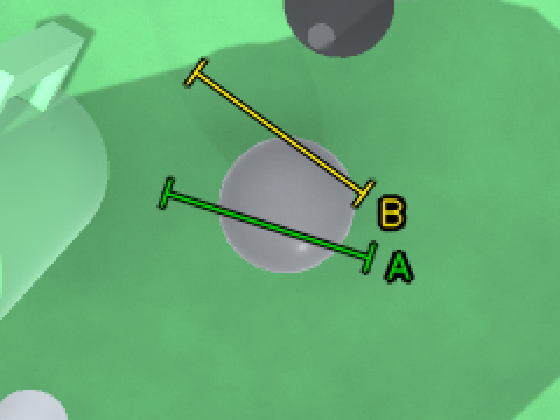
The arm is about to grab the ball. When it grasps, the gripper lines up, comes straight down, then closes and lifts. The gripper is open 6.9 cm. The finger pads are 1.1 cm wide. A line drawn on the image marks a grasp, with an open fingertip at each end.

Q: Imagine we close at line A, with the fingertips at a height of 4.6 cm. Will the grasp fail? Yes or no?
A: Yes
